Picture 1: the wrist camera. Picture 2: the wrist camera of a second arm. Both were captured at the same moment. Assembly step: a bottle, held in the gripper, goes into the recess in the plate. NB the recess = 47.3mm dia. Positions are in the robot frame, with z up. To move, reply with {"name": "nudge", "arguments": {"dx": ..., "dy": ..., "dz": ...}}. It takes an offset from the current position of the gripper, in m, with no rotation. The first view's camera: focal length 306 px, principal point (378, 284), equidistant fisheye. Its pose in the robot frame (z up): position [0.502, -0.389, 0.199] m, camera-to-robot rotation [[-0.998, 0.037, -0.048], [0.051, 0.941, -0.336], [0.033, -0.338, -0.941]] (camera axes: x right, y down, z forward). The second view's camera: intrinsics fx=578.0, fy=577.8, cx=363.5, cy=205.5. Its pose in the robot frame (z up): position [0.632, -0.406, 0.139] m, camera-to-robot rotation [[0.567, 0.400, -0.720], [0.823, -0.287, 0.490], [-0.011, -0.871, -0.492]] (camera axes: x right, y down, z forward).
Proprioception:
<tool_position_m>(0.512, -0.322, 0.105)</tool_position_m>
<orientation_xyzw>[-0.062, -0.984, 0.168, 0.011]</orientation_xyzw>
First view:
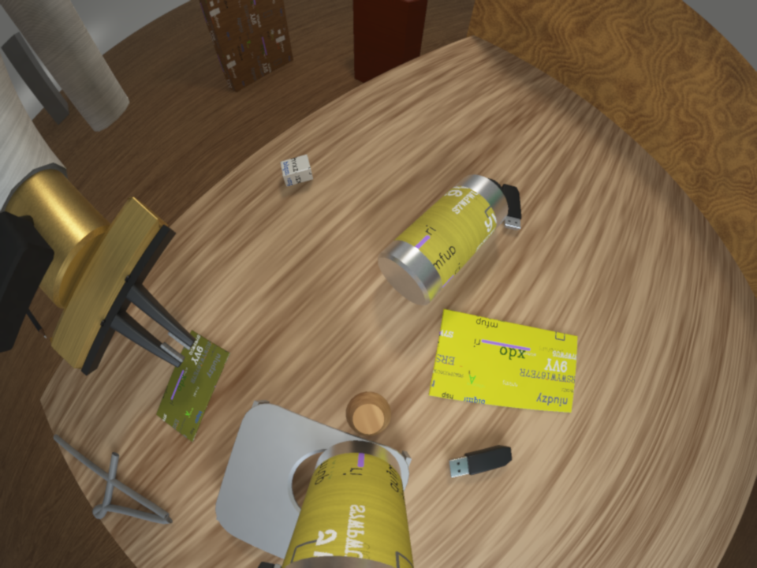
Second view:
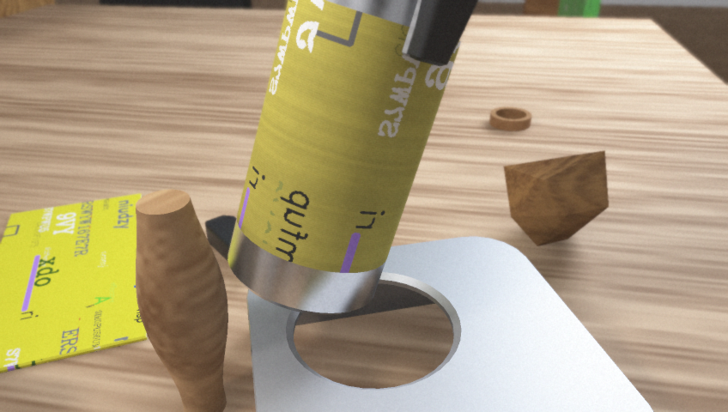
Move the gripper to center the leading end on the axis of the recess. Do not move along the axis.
{"name": "nudge", "arguments": {"dx": 0.016, "dy": 0.014, "dz": 0.000}}
